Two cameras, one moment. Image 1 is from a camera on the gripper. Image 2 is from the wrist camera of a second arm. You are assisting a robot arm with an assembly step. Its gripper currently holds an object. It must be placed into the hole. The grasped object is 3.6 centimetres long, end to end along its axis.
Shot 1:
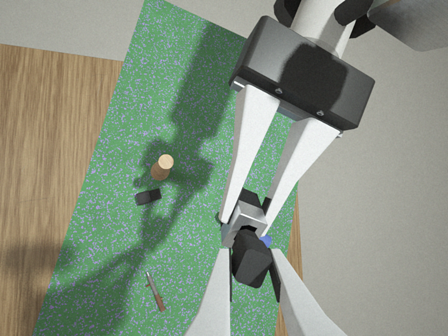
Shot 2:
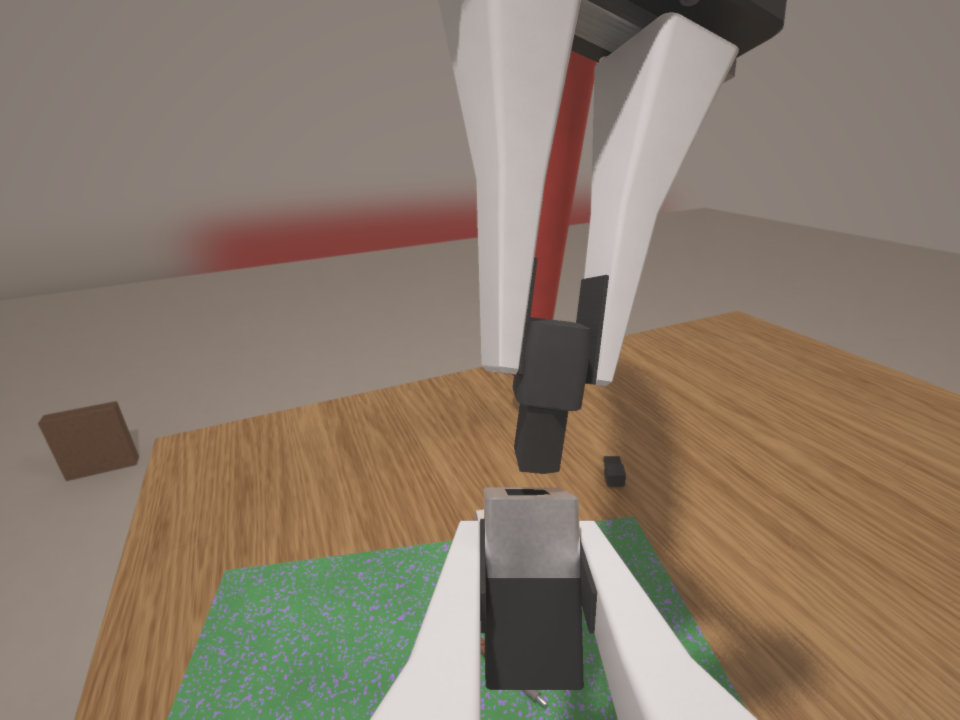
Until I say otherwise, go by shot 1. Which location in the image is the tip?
(242, 241)
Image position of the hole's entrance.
(244, 235)
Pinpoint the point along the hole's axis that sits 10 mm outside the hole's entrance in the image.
(246, 245)
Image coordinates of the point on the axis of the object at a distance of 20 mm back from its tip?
(247, 254)
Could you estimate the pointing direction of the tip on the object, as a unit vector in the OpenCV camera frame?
[-0.07, -0.07, 0.99]
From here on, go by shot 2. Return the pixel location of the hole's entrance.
(526, 491)
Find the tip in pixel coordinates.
(535, 461)
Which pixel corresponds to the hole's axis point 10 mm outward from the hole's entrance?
(526, 452)
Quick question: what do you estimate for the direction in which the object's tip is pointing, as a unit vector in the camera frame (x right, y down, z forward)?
[-0.12, 0.98, 0.17]
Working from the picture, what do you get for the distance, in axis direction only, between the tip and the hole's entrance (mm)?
7.7 mm
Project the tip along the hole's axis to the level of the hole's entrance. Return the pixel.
(536, 491)
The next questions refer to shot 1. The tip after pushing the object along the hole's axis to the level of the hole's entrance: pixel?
(241, 234)
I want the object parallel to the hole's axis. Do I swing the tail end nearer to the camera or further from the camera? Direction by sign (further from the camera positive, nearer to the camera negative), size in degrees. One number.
18.9
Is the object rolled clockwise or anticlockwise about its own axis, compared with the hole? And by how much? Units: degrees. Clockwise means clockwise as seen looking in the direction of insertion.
anticlockwise, 1.9°
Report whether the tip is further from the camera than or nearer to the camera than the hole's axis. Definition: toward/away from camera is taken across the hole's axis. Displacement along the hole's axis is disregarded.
nearer
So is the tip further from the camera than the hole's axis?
no
